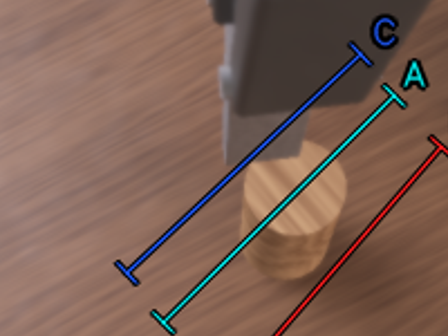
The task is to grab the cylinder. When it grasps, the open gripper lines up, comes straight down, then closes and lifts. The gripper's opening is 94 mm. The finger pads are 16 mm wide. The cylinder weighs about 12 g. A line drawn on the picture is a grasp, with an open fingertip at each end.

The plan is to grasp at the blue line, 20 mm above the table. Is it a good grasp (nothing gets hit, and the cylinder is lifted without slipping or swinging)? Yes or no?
No
